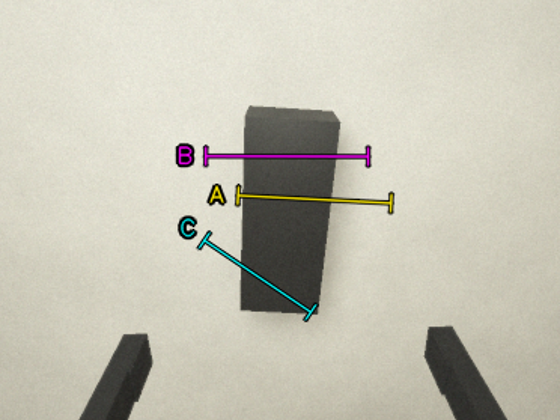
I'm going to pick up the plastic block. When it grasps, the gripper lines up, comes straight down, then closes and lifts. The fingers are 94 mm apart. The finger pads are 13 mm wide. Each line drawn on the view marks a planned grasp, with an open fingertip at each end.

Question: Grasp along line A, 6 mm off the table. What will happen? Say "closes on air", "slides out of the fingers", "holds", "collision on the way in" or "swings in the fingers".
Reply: holds
